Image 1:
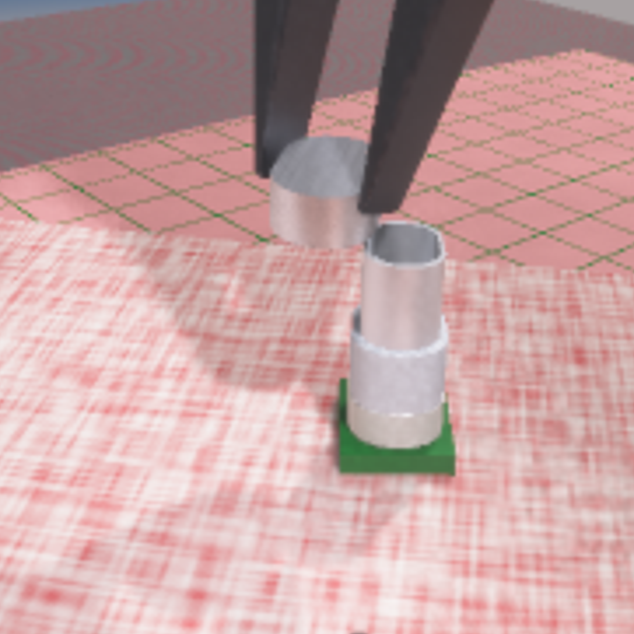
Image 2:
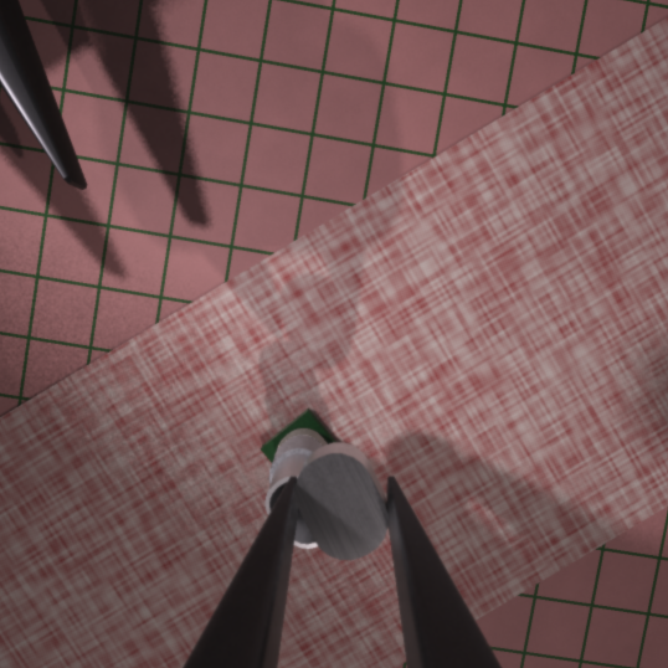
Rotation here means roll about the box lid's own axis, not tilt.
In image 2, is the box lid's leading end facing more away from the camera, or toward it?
Away
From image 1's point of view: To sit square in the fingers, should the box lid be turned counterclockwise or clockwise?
Clockwise
